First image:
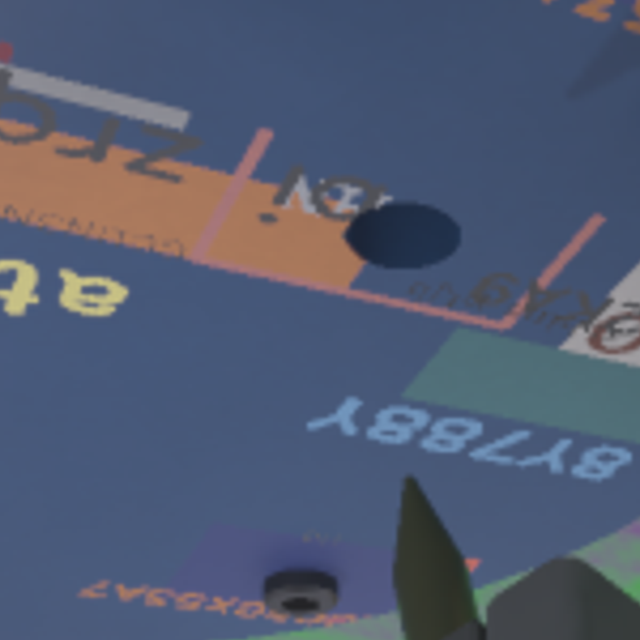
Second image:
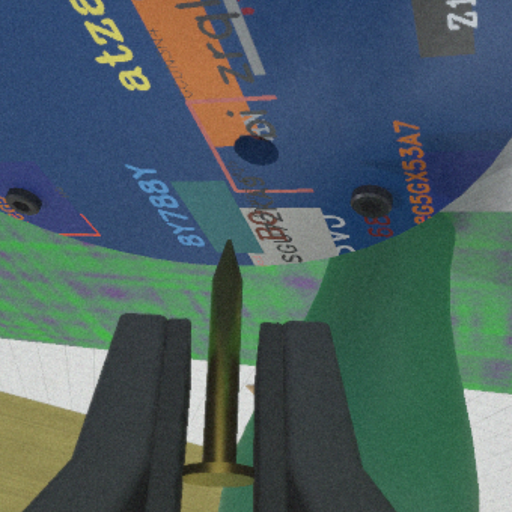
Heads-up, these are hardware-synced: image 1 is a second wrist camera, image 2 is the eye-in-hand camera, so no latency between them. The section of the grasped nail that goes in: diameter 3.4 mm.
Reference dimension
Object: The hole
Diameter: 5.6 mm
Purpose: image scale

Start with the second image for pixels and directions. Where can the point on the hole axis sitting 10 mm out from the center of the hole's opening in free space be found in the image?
(237, 219)

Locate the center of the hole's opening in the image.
(256, 150)

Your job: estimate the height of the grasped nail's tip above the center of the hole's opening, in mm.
12.9 mm

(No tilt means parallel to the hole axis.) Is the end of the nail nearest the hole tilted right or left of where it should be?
left

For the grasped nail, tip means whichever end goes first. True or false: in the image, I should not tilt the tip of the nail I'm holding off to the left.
True

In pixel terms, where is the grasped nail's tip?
(229, 240)

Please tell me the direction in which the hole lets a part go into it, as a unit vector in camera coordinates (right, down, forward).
[0.21, -0.88, 0.42]

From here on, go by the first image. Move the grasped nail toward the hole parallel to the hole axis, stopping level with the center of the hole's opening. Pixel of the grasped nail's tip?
(400, 238)

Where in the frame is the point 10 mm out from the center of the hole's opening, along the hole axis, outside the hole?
(410, 420)

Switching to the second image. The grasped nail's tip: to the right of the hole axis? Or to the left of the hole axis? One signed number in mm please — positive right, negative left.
-0.2

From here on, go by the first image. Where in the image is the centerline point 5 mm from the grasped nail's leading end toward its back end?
(429, 570)

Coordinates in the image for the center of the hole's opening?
(403, 237)

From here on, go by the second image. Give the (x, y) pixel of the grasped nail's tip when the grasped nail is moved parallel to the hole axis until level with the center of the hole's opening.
(254, 150)

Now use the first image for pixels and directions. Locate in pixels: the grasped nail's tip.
(409, 478)

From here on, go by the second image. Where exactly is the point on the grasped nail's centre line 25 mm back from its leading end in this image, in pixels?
(219, 461)

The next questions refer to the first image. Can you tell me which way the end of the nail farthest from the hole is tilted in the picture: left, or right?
Right

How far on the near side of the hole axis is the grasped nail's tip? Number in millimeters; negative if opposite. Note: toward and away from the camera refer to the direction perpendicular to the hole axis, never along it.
-0.1

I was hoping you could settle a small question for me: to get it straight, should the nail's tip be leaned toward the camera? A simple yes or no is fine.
Yes

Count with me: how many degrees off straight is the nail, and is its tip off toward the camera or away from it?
7 degrees, away from the camera.
